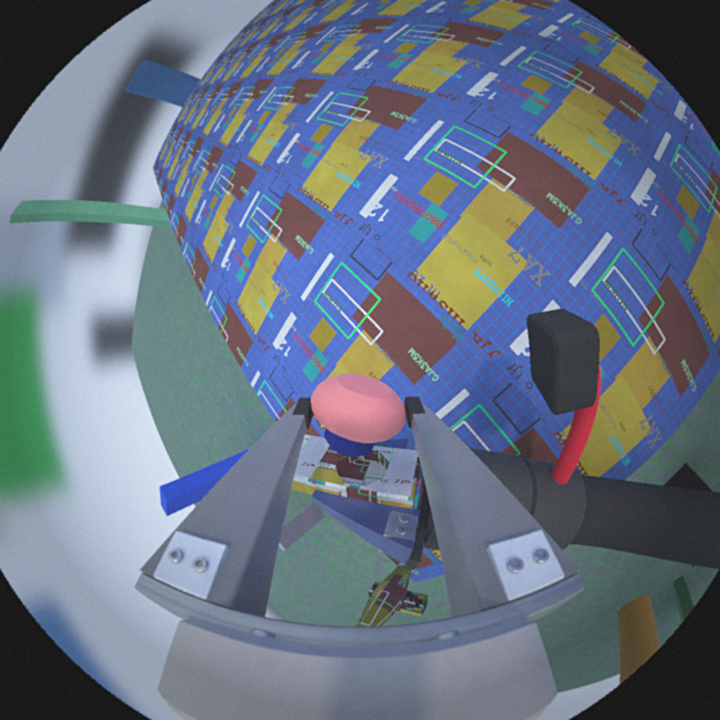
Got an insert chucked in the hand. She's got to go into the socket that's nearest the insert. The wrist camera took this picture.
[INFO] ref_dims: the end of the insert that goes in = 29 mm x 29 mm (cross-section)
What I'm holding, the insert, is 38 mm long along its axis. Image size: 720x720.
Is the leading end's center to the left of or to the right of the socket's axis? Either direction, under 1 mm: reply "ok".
Left
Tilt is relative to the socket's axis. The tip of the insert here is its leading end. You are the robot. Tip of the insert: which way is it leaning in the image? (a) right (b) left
b
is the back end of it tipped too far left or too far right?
right
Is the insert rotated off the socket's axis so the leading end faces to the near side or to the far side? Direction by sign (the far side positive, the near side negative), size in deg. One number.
-3
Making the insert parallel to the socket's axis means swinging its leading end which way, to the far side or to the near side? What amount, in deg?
Far side, 3°
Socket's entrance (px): (361, 465)
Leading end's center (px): (349, 441)
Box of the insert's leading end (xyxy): [325, 427, 372, 457]
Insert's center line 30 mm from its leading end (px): (361, 397)
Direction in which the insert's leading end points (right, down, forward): [-0.23, 0.93, 0.30]
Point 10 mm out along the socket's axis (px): (361, 454)
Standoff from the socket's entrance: 22.9 mm
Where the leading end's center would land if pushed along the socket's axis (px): (352, 468)
